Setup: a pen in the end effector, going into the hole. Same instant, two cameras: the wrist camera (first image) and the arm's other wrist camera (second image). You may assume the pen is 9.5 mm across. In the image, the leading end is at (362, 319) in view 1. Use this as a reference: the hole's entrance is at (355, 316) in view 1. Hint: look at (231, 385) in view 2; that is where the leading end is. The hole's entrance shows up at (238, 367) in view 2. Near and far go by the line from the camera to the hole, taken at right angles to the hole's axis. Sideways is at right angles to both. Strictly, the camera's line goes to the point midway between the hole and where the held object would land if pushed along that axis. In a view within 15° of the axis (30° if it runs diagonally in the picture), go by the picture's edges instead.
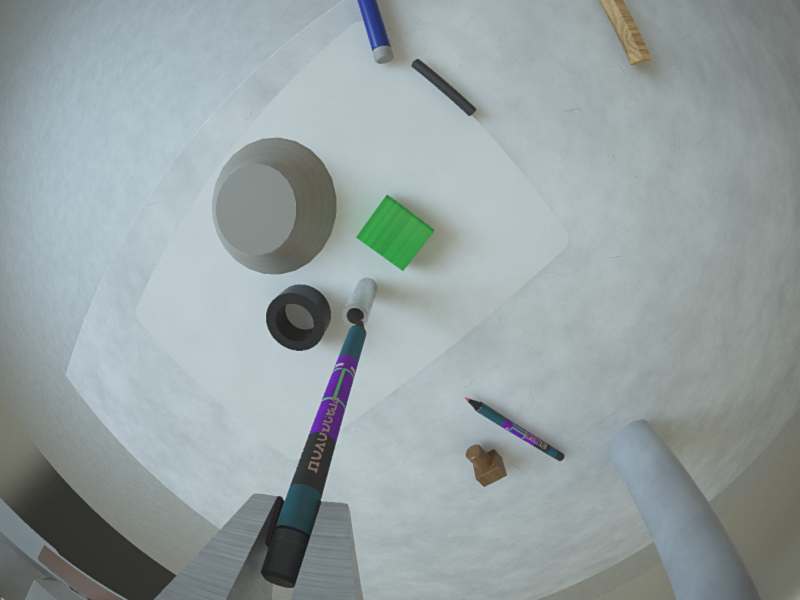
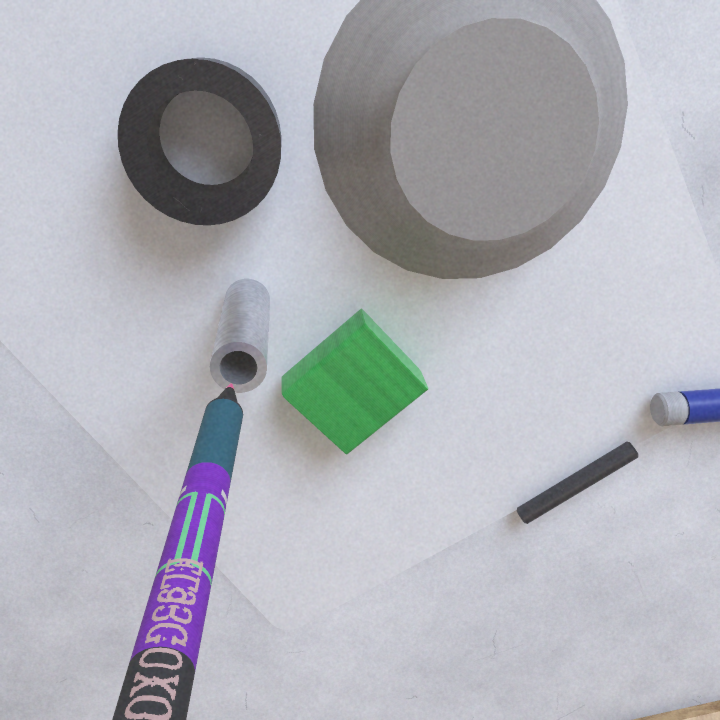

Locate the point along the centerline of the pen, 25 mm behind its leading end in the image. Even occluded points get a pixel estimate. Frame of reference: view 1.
(354, 341)
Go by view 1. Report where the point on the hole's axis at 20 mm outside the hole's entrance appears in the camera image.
(349, 330)
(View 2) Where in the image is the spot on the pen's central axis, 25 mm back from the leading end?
(219, 430)
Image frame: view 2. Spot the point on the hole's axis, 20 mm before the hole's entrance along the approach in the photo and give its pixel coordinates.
(233, 402)
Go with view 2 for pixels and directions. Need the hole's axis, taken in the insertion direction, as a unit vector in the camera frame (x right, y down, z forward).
[-0.11, -0.42, 0.90]
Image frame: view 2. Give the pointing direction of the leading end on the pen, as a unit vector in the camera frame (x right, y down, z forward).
[-0.07, -0.40, 0.91]
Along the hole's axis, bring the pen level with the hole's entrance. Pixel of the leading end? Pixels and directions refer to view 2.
(231, 381)
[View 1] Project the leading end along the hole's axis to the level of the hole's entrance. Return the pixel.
(362, 318)
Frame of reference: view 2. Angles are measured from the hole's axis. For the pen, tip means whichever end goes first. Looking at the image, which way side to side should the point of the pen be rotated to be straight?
Left
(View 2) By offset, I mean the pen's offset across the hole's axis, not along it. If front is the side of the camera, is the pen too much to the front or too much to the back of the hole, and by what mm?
Too much to the back, 4 mm.
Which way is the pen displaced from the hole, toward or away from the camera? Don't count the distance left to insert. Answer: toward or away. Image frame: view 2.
away
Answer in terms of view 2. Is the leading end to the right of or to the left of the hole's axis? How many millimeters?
1 mm left
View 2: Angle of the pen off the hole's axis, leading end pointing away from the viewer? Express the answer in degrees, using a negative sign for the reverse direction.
1
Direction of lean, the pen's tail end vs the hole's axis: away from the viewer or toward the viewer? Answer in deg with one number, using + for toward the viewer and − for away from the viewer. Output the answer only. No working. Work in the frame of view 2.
1
